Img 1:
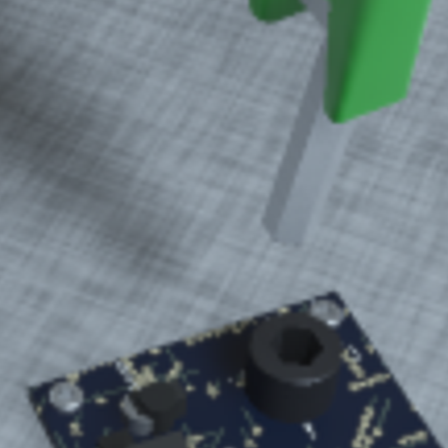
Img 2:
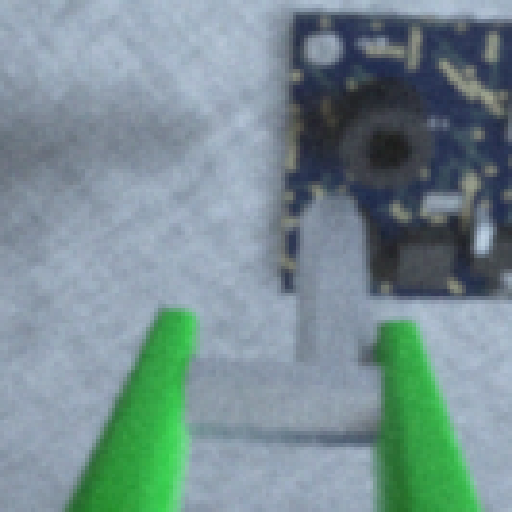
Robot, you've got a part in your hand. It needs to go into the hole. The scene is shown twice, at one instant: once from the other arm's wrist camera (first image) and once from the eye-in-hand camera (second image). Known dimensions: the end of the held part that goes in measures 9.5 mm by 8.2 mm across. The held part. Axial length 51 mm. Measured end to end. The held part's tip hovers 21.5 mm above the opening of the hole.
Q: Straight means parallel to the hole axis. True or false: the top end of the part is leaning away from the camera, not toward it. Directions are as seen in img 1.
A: True

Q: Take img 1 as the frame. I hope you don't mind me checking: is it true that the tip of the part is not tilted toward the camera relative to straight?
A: No

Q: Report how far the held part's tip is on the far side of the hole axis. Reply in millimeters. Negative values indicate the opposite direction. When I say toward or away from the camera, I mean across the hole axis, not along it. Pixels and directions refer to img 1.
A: 8.2

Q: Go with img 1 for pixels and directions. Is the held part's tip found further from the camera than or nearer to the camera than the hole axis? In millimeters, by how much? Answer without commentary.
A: 8.2 mm further

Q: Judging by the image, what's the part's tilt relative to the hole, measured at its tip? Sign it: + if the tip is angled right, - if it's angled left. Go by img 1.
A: -7°

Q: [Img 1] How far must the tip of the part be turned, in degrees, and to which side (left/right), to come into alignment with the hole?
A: 7 degrees, right

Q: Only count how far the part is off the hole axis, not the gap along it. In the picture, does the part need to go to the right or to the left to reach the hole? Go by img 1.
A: It needs to go to the right.

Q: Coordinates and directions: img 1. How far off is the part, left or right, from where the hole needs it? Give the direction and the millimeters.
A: 5.3 mm left
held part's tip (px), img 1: (286, 229)
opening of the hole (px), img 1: (296, 345)
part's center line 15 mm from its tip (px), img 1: (308, 168)
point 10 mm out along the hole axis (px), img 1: (303, 311)
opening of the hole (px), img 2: (386, 150)
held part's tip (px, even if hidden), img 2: (331, 218)
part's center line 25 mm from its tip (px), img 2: (333, 304)
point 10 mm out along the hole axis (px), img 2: (390, 182)
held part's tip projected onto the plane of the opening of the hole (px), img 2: (331, 146)
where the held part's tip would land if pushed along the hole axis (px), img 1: (273, 306)
